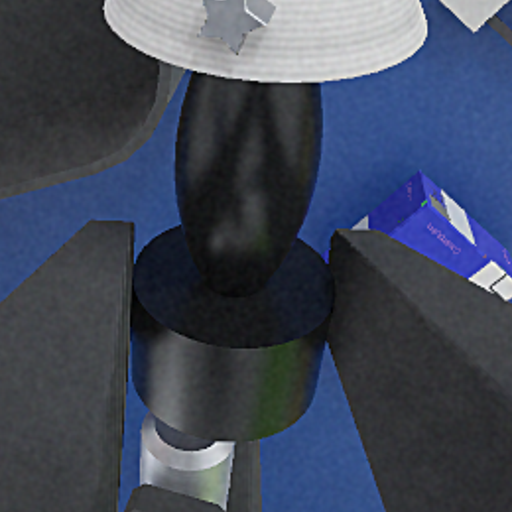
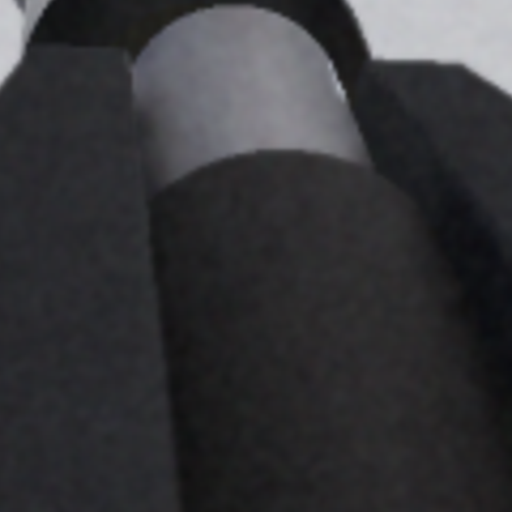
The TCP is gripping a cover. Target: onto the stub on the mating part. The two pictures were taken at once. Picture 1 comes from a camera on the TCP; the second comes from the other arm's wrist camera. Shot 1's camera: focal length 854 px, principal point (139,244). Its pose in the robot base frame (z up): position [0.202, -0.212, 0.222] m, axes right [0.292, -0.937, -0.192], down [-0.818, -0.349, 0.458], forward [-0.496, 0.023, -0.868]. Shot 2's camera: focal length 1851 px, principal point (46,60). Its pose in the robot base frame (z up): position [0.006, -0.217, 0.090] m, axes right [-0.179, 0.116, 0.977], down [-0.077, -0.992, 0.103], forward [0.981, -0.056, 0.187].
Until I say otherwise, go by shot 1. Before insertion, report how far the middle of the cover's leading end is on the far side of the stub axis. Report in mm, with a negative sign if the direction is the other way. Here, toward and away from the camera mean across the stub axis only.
0.6
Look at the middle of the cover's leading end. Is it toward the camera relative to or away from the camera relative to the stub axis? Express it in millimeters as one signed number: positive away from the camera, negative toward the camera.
0.6
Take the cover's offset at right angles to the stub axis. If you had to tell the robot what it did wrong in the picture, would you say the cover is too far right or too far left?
I'd say it's too far right.
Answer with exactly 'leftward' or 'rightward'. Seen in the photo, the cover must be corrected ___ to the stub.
leftward
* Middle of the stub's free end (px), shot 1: (189,423)
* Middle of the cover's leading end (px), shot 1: (223,370)
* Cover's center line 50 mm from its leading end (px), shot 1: (261,29)
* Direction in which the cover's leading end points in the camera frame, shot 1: [-0.02, 0.79, 0.61]
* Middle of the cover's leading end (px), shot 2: (196,103)
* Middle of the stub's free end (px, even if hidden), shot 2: (229,101)
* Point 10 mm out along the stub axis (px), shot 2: (219,56)
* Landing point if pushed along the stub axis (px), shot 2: (205,157)
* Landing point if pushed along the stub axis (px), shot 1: (217,423)
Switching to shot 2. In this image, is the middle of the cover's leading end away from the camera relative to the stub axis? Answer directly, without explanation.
Yes
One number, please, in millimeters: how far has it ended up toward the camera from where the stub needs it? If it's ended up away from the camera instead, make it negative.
-3.5 mm
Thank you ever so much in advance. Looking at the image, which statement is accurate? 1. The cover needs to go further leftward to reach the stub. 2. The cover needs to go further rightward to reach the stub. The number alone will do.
2
